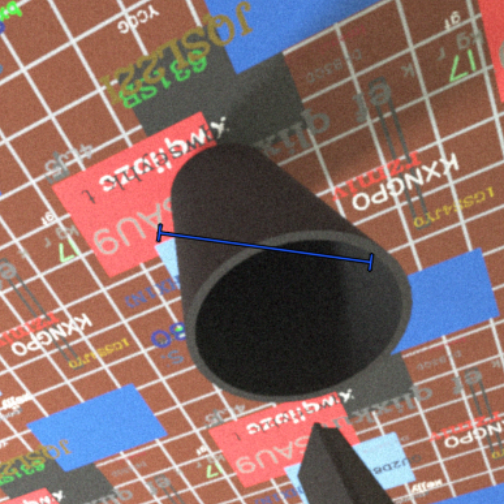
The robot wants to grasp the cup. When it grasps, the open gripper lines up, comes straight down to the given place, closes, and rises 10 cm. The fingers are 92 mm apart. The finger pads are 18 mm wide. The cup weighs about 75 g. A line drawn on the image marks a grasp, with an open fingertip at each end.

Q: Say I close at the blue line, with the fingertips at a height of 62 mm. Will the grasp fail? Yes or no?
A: No
